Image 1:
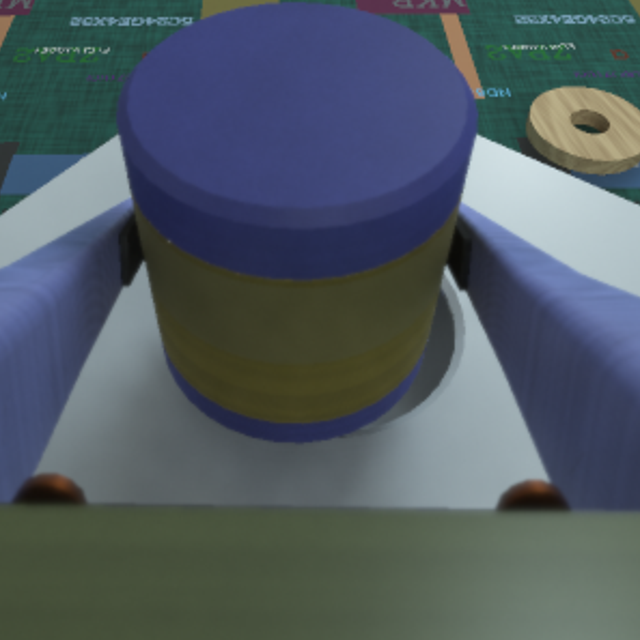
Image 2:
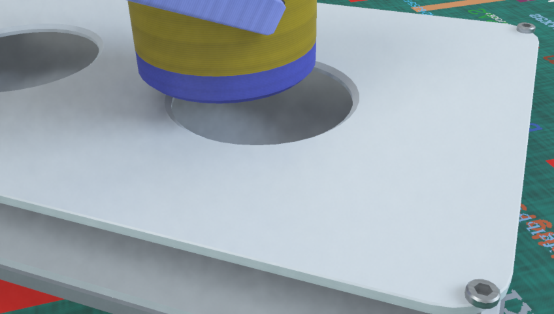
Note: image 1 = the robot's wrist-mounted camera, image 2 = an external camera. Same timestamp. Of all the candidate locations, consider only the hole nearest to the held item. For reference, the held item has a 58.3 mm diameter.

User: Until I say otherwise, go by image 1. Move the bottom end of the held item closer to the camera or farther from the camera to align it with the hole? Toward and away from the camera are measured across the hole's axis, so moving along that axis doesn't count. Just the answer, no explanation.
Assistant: farther
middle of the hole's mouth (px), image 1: (331, 315)
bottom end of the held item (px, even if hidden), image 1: (294, 326)
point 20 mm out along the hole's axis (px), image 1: (335, 261)
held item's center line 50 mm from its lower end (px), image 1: (296, 160)
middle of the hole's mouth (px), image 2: (262, 94)
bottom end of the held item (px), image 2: (227, 64)
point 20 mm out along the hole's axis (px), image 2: (260, 37)
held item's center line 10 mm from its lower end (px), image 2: (225, 36)
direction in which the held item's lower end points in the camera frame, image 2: [0.02, 0.84, 0.54]
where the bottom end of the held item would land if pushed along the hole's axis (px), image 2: (229, 86)
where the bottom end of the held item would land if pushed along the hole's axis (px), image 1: (293, 346)

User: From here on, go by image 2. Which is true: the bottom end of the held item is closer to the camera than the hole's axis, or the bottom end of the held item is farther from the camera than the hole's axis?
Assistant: farther

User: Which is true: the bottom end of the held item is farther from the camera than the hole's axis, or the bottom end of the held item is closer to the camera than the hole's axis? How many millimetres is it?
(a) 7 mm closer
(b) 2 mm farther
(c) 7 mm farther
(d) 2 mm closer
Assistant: c
